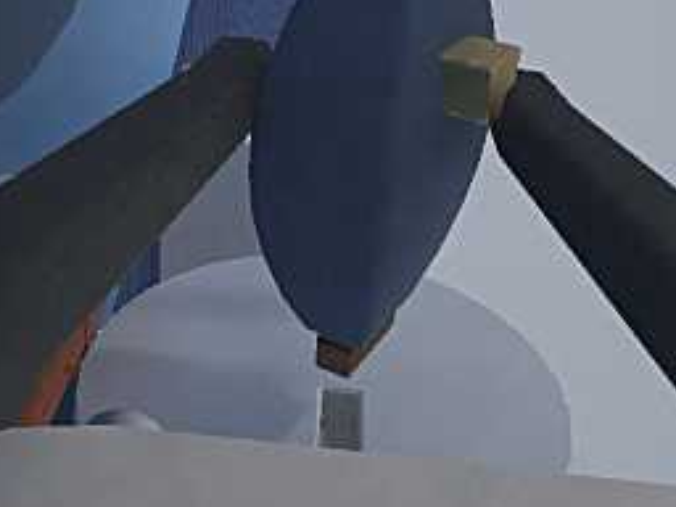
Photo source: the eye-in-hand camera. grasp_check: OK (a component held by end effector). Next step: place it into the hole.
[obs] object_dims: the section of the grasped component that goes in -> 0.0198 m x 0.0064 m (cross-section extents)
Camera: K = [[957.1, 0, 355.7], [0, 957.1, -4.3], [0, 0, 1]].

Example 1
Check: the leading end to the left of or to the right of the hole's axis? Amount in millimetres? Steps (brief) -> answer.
Leading end at (355, 345), hole at (339, 425)
Gap along the axis ≈ 15.9 mm
Pushed straight in, it lands at (345, 421)
Its miss has a component of 5.4 px to the right
Scale that way ≈ 5.41 px/mm
Offset = 5.4 / 5.41 = 1.0 mm
Answer: 1.0 mm right
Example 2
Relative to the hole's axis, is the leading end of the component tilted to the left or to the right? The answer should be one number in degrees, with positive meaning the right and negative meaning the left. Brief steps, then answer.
Leading end at (355, 345)
50 mm back along its center line: (387, 86)
If it were straight, that would be at (389, 87)
The difference has a component of 2.4 px to the left
At about 5.92 px/mm, that's 2.4 / 5.92 = 0.4 mm
Its back end leans asin(0.4 / 50) = 0° that way
Answer: 0
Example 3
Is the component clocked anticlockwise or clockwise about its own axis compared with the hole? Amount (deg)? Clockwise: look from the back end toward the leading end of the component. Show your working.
Across its leading end, its midline runs from (340, 340) to (370, 351)
Matched to the hole, that would run from (338, 344) to (372, 347)
So it's rolled about 25° clockwise
Answer: 25 deg clockwise
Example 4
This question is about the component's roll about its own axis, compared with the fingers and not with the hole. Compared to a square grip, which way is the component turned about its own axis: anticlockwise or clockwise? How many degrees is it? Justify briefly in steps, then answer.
Across its leading end, its midline runs from (340, 340) to (370, 351)
Square in the fingers, that would run from (338, 344) to (372, 347)
So it's rolled about 25° clockwise
Answer: 25 deg clockwise
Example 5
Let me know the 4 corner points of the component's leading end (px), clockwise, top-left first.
(362, 316), (391, 326), (347, 379), (316, 366)
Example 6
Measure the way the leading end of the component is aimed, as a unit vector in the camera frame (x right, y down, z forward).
[-0.11, 0.96, 0.24]
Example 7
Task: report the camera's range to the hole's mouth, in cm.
19.3 cm
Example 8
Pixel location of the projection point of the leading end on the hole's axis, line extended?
(349, 350)
